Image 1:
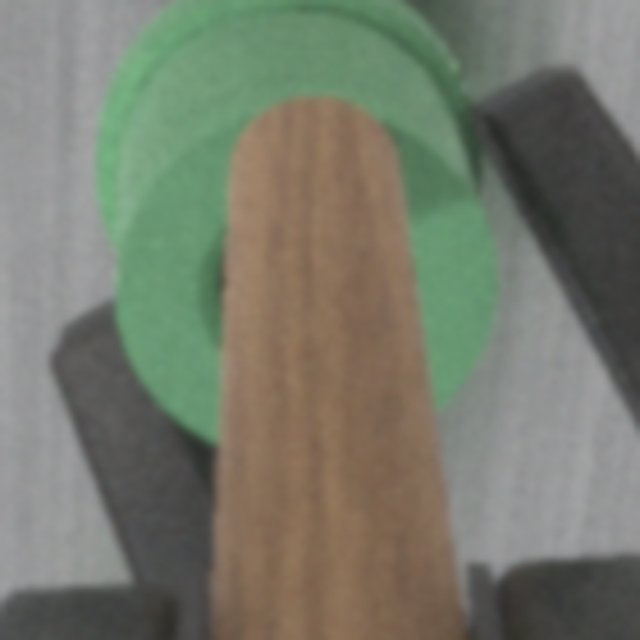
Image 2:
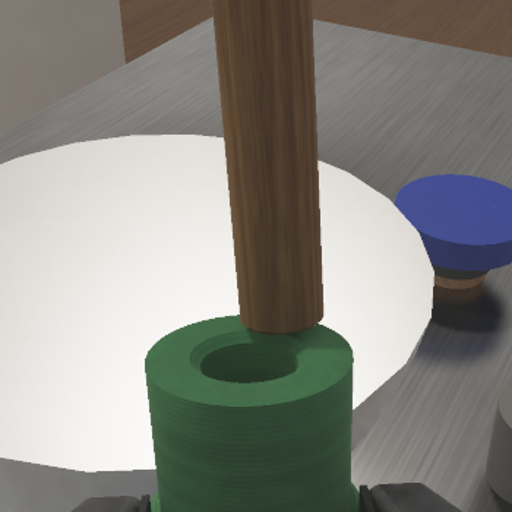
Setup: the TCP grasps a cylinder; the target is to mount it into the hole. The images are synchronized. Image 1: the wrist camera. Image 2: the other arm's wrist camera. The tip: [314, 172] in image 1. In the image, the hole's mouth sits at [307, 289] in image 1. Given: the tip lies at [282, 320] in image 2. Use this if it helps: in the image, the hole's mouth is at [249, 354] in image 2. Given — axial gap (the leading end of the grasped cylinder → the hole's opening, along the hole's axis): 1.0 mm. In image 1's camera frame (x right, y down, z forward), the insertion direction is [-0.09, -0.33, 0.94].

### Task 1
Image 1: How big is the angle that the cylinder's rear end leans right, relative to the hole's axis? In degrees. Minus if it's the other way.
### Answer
-2.4

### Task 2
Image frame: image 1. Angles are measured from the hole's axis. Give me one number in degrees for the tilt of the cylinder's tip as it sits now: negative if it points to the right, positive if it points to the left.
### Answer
-2.4°

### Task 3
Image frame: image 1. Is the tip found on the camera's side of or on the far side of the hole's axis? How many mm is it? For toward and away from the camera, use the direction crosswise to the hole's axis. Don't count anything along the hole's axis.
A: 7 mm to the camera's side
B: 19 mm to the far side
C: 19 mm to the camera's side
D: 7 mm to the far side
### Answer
A

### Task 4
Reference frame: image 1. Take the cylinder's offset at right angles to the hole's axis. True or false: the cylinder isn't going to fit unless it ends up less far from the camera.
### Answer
False
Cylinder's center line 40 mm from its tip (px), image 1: [334, 540]
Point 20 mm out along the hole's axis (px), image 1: [332, 455]
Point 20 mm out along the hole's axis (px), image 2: [240, 151]
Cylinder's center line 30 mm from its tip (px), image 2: [262, 10]
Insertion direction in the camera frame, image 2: [0.03, 0.89, 0.45]
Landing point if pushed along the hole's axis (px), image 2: [282, 328]
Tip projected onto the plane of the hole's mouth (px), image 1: [313, 166]
